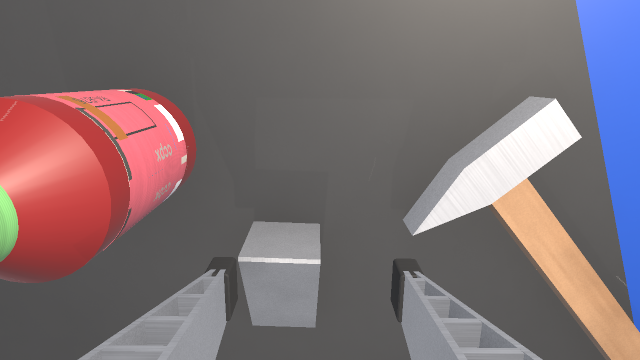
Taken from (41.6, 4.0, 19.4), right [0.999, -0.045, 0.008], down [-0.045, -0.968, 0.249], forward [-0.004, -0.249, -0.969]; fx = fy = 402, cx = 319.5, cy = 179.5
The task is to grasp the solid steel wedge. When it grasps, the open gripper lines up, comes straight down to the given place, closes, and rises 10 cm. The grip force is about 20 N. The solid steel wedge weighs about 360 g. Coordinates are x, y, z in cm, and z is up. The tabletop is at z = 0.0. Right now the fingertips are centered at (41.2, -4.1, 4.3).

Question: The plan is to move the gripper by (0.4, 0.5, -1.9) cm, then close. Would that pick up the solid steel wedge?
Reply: No.

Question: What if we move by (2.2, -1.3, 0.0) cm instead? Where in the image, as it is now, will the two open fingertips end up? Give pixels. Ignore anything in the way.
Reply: (293, 305) and (444, 306)

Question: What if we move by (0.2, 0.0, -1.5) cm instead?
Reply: (247, 262) and (389, 263)

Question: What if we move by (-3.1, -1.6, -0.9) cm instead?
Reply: (175, 305) and (319, 306)

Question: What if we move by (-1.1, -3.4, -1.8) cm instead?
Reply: (228, 325) and (362, 326)

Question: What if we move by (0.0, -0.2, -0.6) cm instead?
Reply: (240, 277) and (389, 278)

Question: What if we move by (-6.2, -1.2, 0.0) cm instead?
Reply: (93, 312) and (244, 313)

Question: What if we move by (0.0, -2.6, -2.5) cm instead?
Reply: (252, 301) and (382, 302)

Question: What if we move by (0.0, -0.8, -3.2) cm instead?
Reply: (251, 263) and (380, 264)
